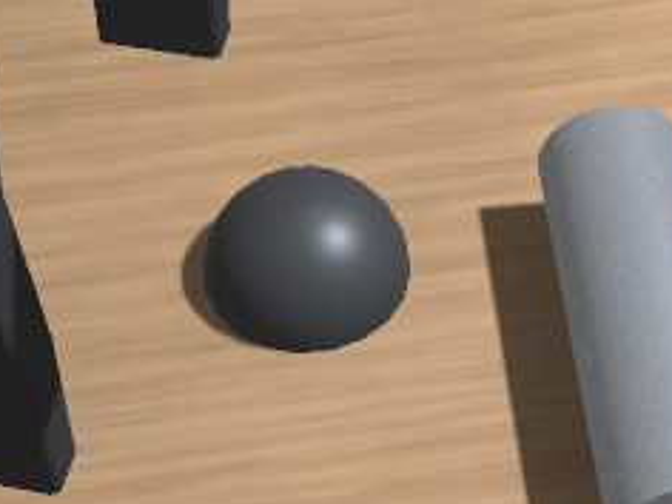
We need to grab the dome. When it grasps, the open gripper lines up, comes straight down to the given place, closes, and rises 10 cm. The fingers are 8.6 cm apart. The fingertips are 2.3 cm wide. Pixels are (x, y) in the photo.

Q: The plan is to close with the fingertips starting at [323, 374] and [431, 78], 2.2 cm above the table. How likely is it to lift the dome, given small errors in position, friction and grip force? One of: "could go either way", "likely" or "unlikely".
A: unlikely
